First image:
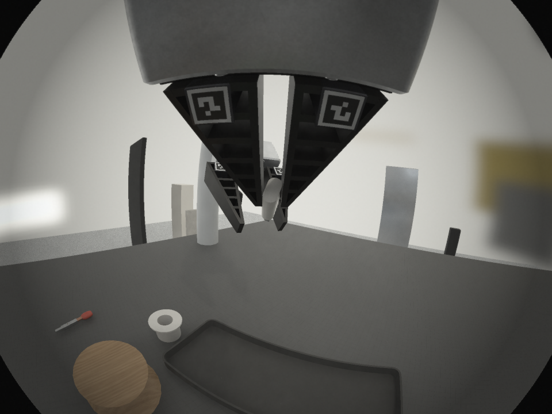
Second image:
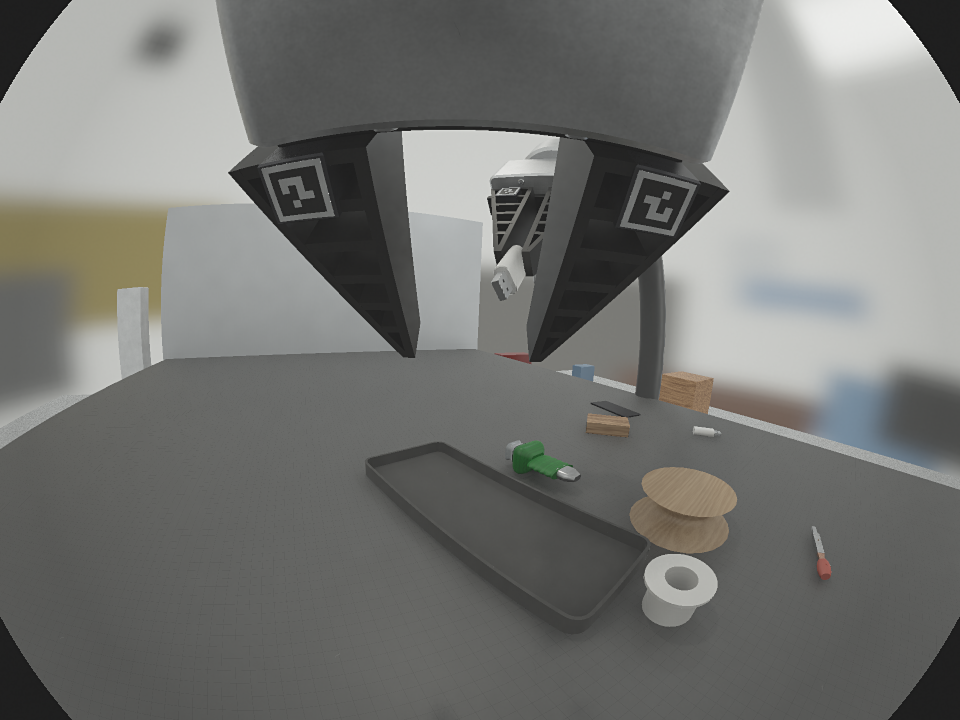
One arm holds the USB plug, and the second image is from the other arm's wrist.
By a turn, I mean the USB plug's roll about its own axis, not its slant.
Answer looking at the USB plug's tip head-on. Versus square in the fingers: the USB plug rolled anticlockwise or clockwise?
anticlockwise
